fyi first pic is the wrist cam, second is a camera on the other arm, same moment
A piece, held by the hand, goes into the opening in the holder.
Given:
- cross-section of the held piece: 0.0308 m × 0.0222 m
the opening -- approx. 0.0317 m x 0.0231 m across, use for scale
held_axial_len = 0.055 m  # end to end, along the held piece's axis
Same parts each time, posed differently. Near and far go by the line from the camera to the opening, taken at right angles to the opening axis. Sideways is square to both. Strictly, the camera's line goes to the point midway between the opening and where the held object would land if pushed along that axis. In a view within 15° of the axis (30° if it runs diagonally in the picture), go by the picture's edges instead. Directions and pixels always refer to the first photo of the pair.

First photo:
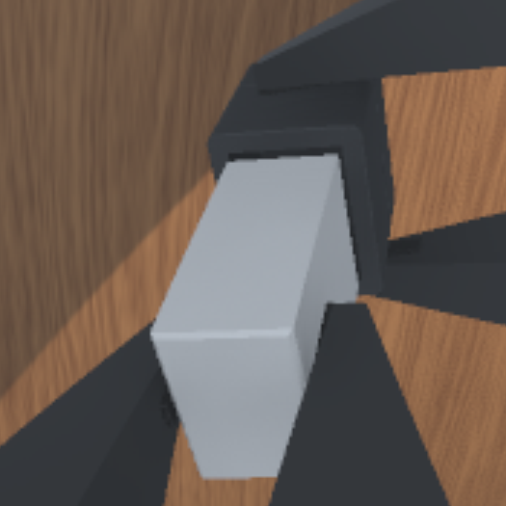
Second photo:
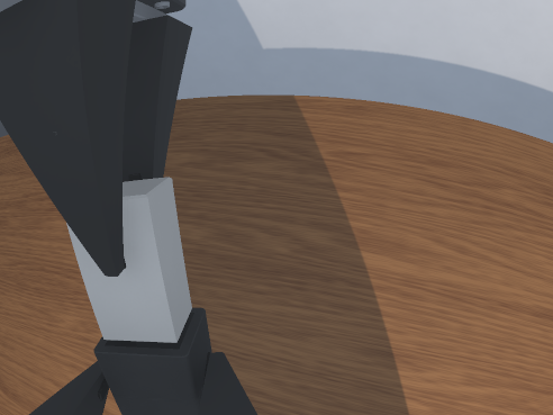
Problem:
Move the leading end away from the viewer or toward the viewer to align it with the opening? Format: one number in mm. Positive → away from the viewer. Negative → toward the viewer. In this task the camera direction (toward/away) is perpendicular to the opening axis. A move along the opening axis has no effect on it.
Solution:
0
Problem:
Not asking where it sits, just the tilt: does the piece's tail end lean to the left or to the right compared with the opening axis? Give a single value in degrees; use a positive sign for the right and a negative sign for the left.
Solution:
0
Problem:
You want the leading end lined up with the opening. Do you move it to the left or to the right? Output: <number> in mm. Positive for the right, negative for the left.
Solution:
0
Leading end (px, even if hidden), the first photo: (295, 224)
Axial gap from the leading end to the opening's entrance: 2 mm

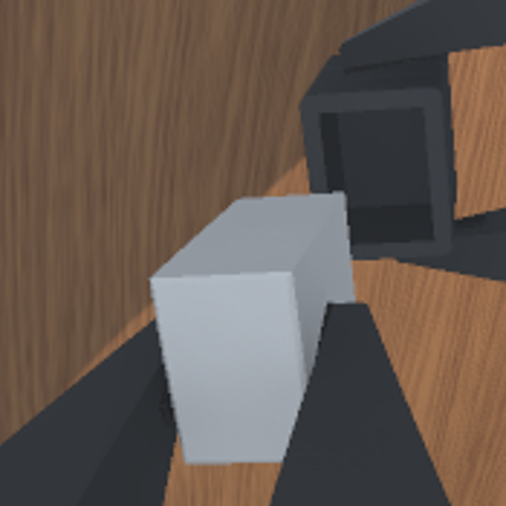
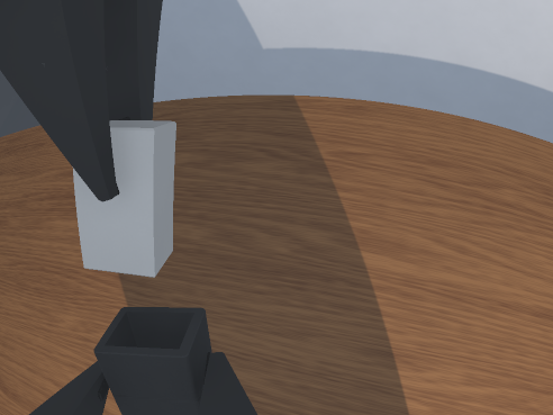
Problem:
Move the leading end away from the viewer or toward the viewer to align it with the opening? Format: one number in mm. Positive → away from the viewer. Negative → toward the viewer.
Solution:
-15
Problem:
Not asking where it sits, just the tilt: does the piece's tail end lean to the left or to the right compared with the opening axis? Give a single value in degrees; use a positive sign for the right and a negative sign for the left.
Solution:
-3
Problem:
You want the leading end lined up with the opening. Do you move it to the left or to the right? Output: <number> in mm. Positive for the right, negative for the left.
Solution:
10
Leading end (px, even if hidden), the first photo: (299, 268)
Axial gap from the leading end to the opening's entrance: 23 mm

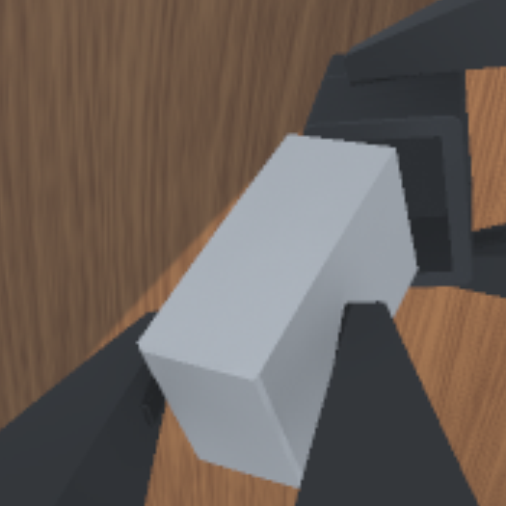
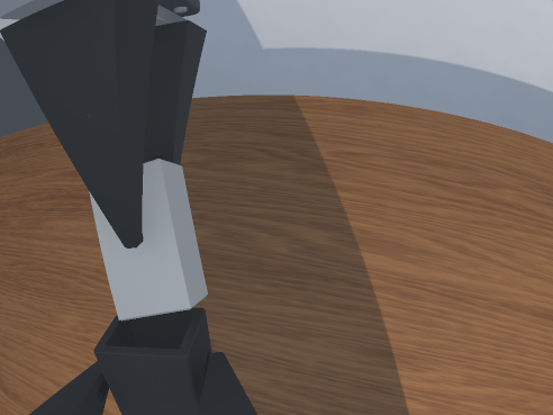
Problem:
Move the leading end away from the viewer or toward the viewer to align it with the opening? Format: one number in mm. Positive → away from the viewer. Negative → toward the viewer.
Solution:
4
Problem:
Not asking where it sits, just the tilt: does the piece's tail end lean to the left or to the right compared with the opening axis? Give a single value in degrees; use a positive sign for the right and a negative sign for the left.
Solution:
-16
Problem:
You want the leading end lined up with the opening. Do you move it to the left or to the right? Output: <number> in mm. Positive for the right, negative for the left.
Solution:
7
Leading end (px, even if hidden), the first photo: (356, 201)
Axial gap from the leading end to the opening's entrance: 6 mm
